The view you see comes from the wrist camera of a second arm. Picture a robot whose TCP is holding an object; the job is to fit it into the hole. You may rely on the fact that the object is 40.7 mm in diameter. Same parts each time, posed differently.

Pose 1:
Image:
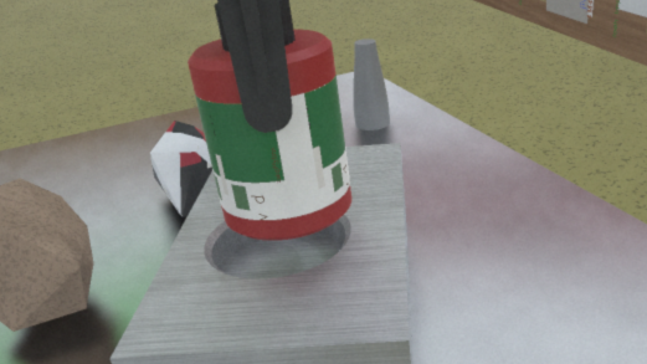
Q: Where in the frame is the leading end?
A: [289, 211]

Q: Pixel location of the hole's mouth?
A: [278, 235]

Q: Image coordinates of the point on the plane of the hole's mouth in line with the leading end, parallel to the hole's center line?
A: [293, 233]

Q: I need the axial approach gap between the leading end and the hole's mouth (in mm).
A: 8.3

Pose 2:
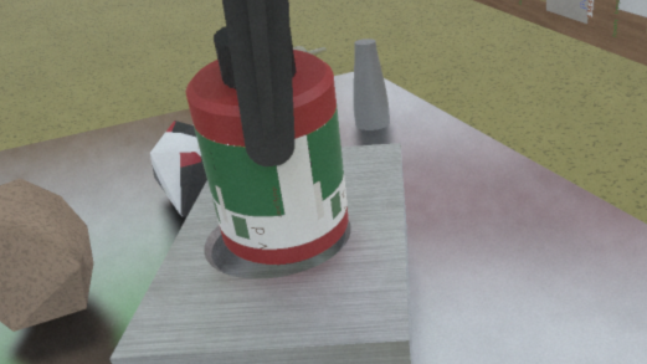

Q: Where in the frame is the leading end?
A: [286, 227]

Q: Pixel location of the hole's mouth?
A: [278, 235]

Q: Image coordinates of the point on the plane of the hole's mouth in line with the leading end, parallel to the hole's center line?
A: [287, 233]

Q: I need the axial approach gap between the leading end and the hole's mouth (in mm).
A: 2.5

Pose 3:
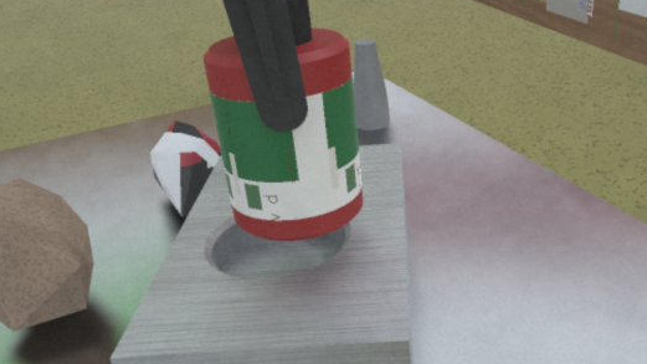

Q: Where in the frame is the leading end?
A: [299, 211]

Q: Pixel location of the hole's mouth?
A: [278, 235]

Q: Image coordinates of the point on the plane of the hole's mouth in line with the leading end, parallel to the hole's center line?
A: [304, 236]

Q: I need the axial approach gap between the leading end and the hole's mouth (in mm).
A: 9.2

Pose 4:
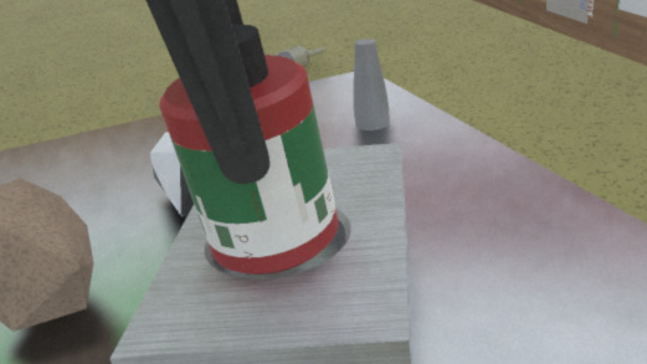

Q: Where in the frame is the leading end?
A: [276, 237]

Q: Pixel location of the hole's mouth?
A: [278, 235]

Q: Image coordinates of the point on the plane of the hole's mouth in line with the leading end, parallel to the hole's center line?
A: [277, 242]

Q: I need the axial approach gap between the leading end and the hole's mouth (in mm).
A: 2.0

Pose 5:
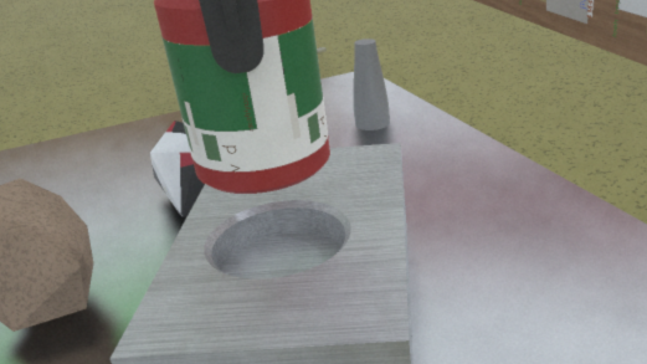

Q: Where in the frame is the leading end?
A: [265, 165]

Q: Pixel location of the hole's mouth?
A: [278, 235]

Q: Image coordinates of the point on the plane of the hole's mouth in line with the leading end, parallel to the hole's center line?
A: [278, 235]

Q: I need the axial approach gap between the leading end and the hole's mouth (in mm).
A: 25.5

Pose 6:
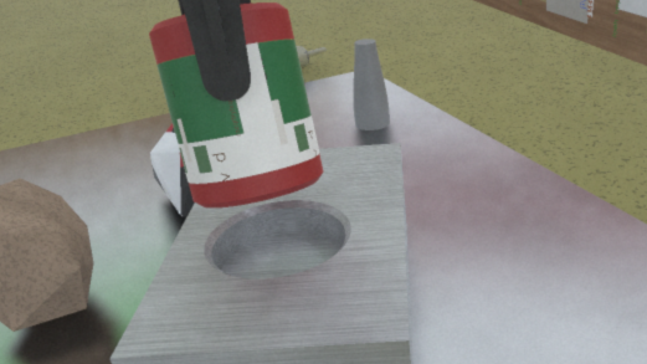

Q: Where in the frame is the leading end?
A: [261, 191]

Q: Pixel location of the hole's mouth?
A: [278, 235]

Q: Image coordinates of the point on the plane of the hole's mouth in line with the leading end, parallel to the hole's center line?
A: [270, 237]

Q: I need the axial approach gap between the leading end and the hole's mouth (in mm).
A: 17.0

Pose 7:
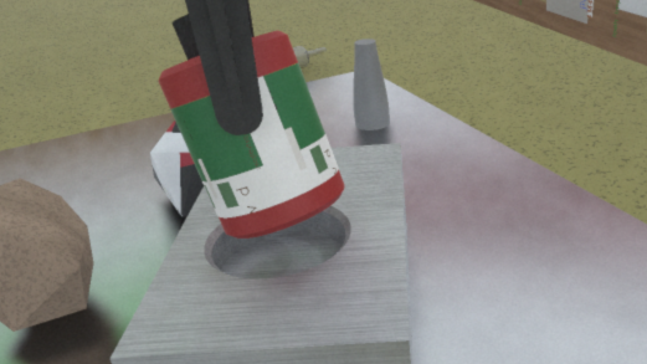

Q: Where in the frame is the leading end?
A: [287, 213]

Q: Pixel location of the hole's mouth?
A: [278, 235]

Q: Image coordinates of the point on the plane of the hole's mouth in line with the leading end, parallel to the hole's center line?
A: [291, 233]

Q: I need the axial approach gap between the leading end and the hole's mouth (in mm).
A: 7.6

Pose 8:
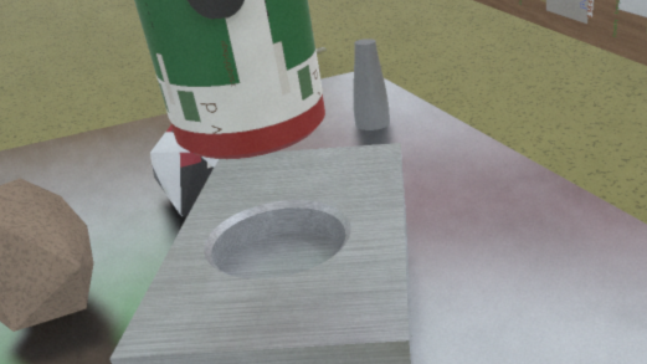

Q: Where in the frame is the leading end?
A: [252, 128]

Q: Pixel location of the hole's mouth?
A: [278, 235]

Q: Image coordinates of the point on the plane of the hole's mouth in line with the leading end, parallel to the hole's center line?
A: [278, 259]

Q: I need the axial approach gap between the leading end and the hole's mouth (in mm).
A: 43.4
